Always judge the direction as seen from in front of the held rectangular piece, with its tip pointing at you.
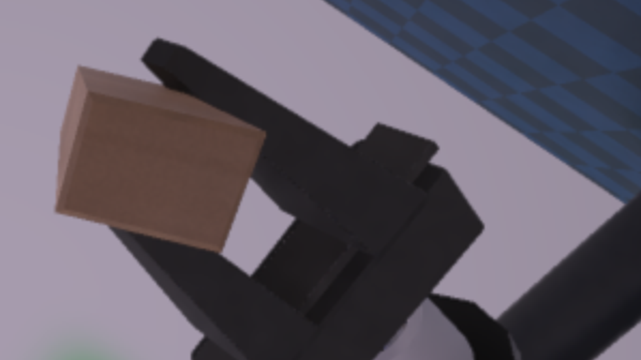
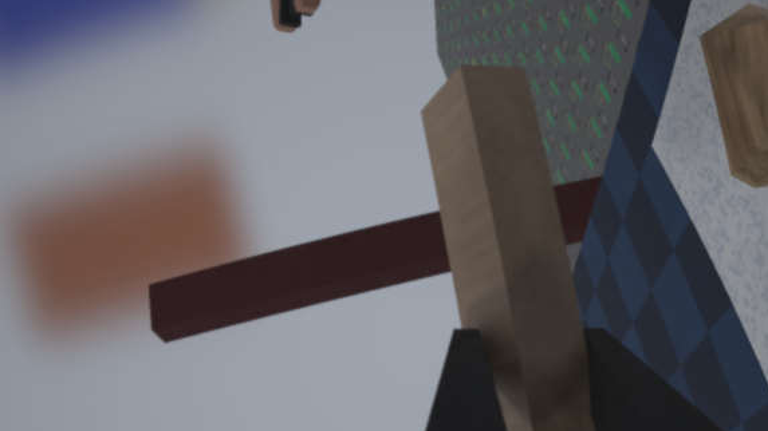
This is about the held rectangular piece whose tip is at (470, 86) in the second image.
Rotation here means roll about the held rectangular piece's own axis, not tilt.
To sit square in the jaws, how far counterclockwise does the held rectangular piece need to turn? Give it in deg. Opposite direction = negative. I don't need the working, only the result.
-20
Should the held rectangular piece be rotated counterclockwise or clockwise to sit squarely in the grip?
clockwise
